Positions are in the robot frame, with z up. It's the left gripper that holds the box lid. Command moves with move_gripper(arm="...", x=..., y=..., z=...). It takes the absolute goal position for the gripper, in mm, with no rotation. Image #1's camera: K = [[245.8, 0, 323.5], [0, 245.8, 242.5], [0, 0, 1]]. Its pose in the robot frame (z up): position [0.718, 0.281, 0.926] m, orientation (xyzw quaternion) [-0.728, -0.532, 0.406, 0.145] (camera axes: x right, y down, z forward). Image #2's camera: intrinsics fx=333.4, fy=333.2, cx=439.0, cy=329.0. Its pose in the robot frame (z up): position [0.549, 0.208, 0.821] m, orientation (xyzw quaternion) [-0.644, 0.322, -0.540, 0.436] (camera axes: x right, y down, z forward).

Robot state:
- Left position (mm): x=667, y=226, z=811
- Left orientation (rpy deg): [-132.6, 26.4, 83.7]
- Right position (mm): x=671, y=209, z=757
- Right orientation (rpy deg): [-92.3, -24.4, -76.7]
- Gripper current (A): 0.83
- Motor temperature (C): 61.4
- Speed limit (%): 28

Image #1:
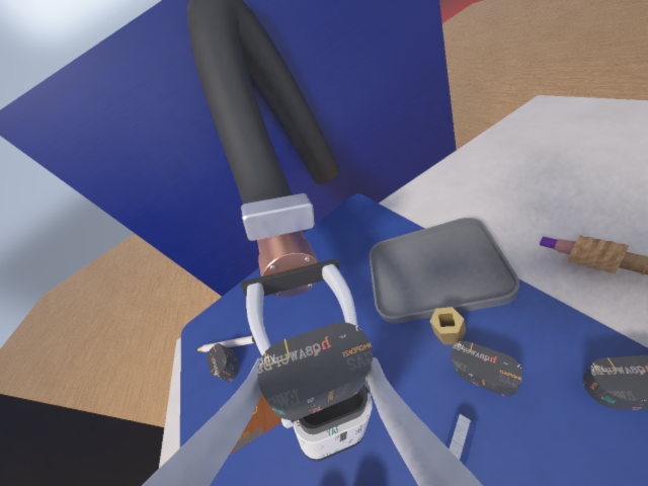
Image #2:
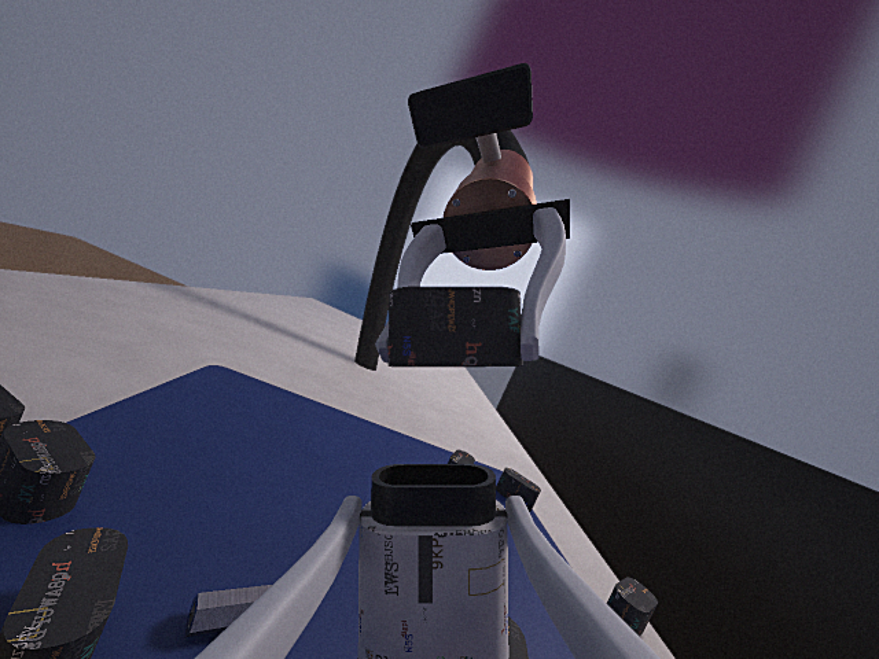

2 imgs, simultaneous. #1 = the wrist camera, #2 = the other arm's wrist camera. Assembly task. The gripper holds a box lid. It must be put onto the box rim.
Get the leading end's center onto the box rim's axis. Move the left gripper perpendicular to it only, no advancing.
move_gripper(arm="left", x=665, y=233, z=808)

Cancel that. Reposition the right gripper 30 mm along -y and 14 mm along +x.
move_gripper(arm="right", x=685, y=179, z=757)
